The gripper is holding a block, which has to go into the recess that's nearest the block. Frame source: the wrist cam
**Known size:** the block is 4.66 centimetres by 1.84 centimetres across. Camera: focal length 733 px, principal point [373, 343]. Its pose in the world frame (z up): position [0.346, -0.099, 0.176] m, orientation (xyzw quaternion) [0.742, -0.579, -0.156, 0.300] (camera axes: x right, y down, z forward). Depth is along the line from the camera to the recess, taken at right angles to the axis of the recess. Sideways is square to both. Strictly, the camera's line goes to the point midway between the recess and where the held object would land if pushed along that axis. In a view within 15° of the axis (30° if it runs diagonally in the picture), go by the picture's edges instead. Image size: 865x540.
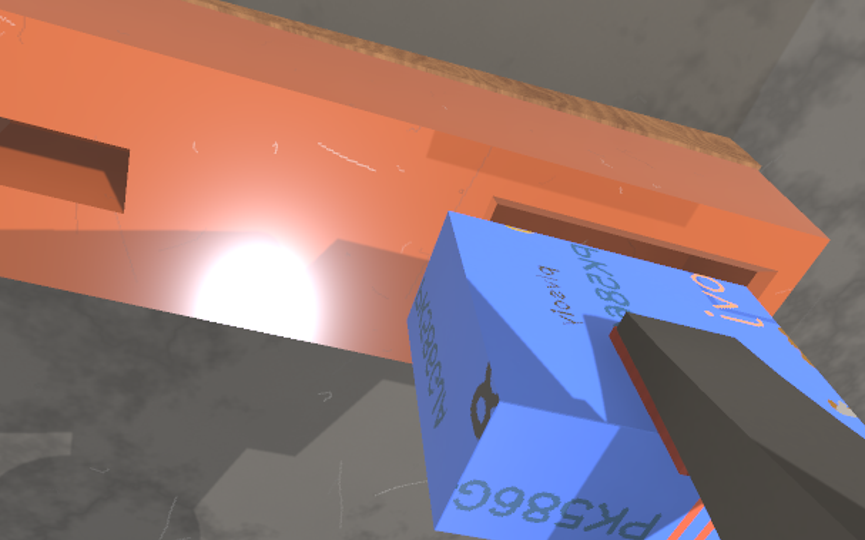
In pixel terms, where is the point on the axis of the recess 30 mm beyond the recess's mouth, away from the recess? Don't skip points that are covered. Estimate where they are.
[659, 409]
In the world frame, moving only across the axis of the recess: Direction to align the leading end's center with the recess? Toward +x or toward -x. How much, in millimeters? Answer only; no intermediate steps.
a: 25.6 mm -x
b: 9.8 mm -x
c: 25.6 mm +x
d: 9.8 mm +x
b
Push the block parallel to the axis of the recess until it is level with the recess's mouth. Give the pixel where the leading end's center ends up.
[544, 231]
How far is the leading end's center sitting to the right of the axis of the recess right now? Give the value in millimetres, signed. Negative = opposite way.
-4.6
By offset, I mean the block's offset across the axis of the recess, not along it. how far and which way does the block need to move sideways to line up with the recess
4.6 mm right
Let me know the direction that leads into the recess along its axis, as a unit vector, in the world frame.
[0.00, -0.09, -1.00]
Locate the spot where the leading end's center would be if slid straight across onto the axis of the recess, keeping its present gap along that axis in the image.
[642, 374]
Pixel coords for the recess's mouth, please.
[604, 298]
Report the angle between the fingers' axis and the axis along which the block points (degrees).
0
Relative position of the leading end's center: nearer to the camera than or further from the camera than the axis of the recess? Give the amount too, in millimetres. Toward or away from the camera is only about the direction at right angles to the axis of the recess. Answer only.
18.8 mm nearer
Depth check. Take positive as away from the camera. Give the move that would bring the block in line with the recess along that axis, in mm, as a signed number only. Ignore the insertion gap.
+18.8
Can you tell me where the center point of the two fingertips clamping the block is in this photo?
[623, 406]
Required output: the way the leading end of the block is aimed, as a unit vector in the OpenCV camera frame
[-0.04, -0.59, 0.81]
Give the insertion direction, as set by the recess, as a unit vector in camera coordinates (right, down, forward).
[-0.03, -0.61, 0.79]
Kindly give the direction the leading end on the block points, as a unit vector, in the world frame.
[-0.03, -0.09, -1.00]
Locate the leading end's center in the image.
[575, 303]
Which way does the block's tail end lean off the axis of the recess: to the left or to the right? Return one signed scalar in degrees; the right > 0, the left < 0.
1
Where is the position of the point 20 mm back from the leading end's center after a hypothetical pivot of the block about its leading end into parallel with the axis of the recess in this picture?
[613, 392]
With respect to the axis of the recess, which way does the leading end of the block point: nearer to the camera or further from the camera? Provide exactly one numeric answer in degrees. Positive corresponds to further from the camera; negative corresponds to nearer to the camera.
1
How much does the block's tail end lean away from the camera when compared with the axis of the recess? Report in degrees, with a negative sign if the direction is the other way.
-1
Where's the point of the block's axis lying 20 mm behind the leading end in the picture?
[616, 388]
